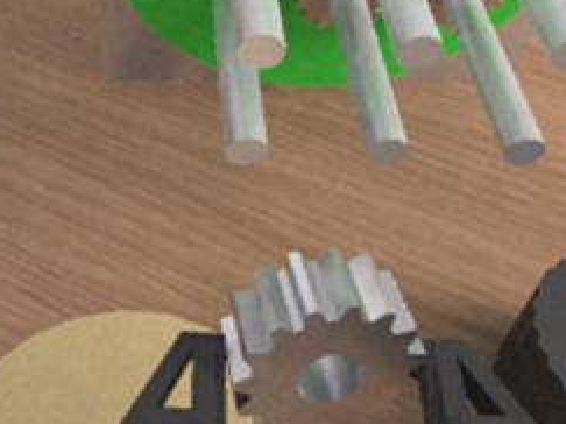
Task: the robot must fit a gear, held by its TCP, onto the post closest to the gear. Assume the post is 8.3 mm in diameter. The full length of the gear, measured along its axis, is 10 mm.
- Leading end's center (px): [310, 317]
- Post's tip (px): [261, 51]
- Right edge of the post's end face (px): [285, 48]
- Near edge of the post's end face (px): [259, 34]
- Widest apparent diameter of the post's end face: 48 px
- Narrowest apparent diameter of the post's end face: 33 px
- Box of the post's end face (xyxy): [237, 34, 285, 68]
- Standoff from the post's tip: 44 mm
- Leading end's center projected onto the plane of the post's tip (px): [273, 74]
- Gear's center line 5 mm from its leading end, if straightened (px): [316, 354]
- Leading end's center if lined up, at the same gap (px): [295, 296]
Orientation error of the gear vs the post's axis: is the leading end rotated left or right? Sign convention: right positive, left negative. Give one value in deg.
-8
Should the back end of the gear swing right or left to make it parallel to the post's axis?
Left
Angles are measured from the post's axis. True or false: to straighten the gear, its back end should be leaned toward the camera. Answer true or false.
false
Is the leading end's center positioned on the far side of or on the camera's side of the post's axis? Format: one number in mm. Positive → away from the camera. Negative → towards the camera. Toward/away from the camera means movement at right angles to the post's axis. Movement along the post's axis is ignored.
6
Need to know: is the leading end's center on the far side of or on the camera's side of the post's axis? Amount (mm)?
Far side, 6 mm
